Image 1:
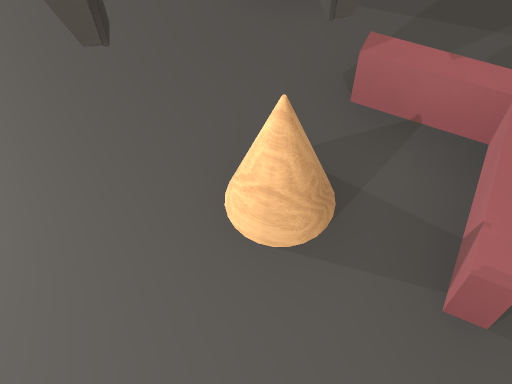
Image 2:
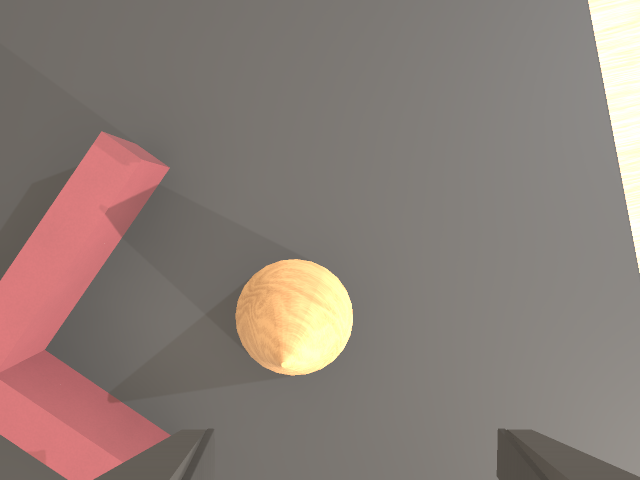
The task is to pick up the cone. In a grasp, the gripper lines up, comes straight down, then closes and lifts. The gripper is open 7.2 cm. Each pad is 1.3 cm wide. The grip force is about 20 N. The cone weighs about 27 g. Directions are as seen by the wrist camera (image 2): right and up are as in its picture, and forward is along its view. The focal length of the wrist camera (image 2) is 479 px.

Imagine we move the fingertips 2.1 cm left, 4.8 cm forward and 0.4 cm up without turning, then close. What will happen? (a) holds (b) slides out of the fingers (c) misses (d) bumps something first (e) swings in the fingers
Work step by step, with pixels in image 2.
Open fingertips: (186, 382) and (388, 382)
Their height above the table: 3.8 cm
Way in: clear.
The fingers overlap it by 0.6 cm from their tips.
They meet a corner or a slope.
That's too steep for friction to hold.
Answer: b

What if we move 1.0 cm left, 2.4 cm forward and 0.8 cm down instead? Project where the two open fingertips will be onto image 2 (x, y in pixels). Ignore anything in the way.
(199, 445) and (435, 445)
